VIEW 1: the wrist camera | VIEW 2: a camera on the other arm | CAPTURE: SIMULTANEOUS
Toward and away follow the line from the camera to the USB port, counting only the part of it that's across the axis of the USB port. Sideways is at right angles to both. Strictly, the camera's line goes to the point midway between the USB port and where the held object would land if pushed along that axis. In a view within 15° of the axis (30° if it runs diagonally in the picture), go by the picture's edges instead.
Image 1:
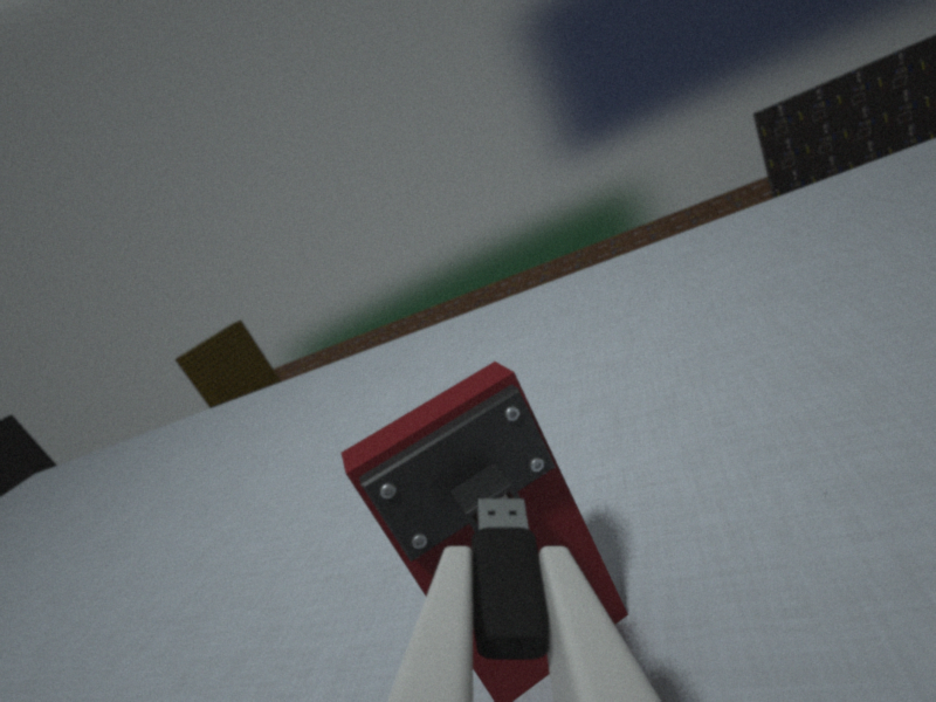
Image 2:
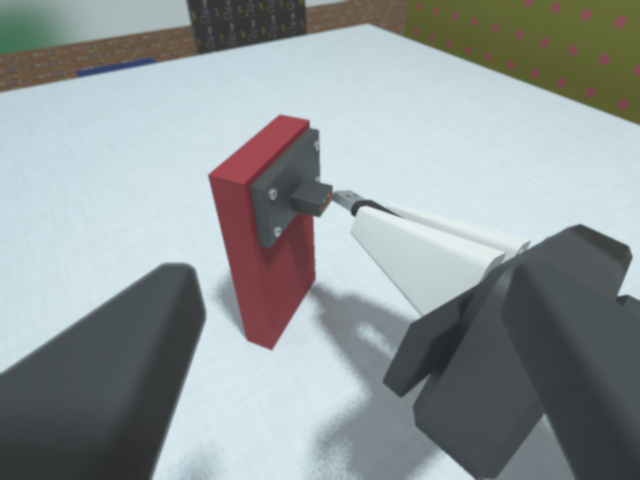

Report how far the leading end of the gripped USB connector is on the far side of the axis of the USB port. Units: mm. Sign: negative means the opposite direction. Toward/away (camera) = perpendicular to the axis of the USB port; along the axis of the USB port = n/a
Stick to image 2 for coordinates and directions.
-1.9
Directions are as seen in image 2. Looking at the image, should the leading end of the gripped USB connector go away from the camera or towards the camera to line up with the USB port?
Away
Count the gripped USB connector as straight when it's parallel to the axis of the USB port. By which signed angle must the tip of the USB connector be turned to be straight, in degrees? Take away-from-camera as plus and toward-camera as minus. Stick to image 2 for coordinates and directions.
-16.2°
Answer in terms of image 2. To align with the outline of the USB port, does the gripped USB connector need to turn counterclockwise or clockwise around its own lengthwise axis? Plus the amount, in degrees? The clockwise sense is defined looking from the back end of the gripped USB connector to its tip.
Counterclockwise, 24.6°
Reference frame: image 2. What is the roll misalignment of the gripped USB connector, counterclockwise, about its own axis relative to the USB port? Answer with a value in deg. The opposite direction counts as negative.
-24.6
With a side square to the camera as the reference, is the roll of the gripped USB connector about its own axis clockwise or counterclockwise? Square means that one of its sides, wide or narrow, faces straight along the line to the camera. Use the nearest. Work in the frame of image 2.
Counterclockwise
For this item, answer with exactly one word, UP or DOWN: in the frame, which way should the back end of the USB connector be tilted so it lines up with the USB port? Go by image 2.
UP
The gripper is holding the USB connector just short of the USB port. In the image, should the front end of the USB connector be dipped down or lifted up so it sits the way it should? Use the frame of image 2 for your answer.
down
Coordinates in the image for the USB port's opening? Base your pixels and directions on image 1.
(494,509)
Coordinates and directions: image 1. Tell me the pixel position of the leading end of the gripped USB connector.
(500,505)
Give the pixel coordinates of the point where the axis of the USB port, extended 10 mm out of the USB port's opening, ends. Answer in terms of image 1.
(509,528)
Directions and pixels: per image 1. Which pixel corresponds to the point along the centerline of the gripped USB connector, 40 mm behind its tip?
(512,644)
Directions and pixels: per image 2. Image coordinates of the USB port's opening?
(326,201)
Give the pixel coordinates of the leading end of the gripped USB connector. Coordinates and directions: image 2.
(340,194)
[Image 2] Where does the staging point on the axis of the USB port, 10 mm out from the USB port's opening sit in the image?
(347,206)
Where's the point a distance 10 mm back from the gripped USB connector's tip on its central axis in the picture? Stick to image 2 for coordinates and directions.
(357,204)
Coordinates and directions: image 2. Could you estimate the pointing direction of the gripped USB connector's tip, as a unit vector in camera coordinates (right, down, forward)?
[-0.71, -0.48, 0.52]
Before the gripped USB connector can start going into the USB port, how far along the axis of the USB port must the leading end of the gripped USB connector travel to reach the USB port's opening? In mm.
6.3 mm
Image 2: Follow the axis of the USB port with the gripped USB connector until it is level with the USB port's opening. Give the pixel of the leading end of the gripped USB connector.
(327,191)
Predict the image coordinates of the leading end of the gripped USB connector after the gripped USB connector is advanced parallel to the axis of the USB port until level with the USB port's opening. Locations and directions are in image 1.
(492,494)
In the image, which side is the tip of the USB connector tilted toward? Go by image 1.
Right
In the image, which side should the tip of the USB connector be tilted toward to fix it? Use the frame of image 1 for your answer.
Left
